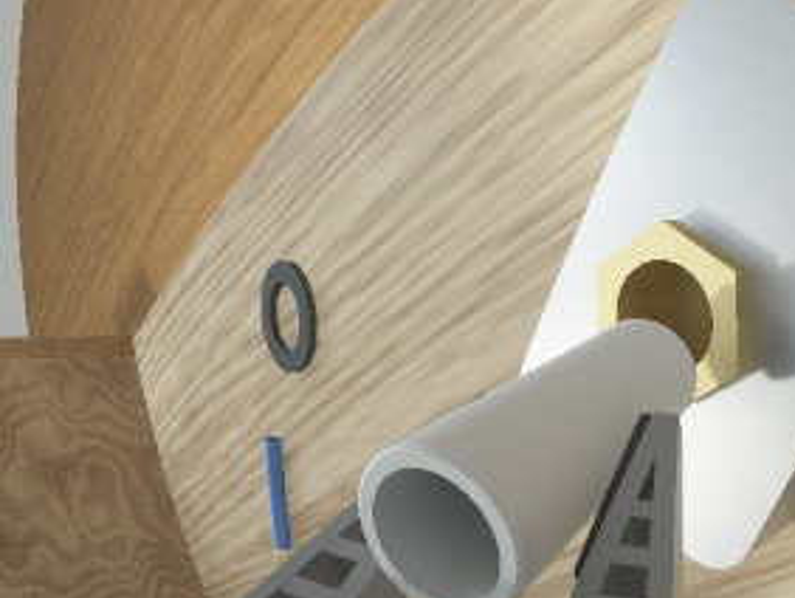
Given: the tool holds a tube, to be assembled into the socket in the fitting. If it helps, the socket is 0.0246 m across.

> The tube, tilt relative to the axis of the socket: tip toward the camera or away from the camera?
away
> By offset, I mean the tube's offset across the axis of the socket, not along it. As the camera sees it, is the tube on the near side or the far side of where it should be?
the near side
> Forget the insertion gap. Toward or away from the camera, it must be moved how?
Away from the camera
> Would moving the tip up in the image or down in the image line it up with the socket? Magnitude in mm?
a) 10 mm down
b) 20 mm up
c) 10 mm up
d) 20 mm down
c
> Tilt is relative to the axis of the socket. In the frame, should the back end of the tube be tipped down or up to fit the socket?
up
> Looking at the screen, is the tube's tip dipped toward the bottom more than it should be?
No
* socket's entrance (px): (662, 318)
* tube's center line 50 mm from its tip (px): (529, 463)
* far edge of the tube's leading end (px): (594, 385)
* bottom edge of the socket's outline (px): (676, 376)
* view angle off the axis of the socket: 35.6°
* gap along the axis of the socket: 13 mm
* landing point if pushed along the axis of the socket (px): (678, 364)
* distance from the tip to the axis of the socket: 10 mm
